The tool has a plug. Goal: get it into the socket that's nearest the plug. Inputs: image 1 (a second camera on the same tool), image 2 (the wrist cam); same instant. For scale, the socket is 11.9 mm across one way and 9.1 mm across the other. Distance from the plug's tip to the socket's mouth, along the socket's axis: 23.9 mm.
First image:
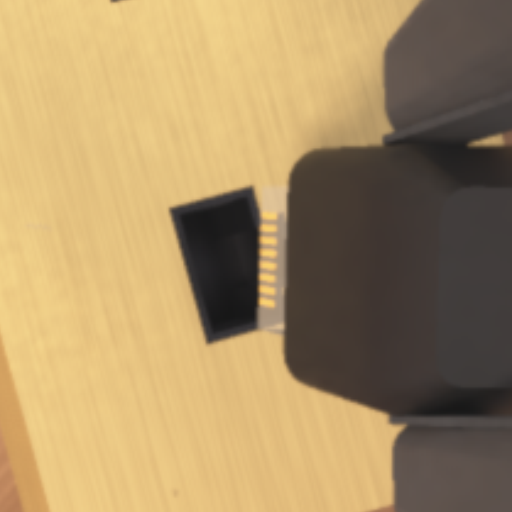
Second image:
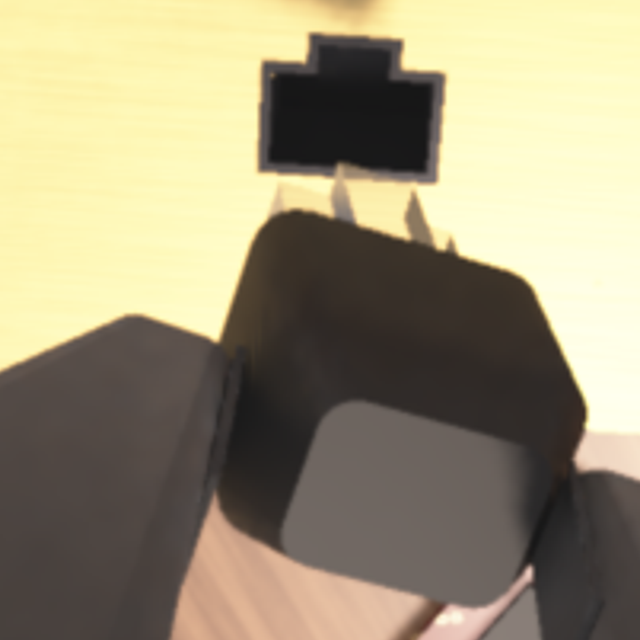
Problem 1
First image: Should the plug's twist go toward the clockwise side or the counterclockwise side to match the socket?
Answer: counterclockwise
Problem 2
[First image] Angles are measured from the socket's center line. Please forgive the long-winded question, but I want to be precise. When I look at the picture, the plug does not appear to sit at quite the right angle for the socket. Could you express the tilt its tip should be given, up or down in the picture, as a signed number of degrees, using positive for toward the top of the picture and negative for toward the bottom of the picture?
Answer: -7°
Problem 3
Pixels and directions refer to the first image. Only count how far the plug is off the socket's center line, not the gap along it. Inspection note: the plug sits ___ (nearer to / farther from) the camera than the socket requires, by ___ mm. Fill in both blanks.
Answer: Nearer to, 1.4 mm
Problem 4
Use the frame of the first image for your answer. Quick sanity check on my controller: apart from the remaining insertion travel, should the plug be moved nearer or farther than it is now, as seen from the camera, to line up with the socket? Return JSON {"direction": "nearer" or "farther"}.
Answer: {"direction": "farther"}
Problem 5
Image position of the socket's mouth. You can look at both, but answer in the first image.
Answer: (229, 264)
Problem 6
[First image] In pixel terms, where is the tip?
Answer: (298, 258)
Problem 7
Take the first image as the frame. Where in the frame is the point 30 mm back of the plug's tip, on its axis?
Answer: (463, 281)
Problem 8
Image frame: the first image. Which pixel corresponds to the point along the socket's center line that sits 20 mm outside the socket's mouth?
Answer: (297, 250)
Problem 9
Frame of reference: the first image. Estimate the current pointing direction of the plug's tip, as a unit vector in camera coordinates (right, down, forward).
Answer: [-0.14, -0.07, 0.99]
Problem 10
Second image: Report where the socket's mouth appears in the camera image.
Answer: (350, 123)
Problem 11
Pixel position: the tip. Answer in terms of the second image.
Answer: (348, 252)
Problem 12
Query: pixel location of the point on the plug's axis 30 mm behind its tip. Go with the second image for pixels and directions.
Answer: (402, 452)
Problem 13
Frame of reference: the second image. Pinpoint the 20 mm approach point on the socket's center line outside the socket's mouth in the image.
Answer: (342, 210)
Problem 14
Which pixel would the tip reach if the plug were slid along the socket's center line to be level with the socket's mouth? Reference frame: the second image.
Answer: (357, 142)
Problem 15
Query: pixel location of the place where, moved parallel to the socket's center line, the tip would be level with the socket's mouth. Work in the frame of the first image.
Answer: (217, 274)
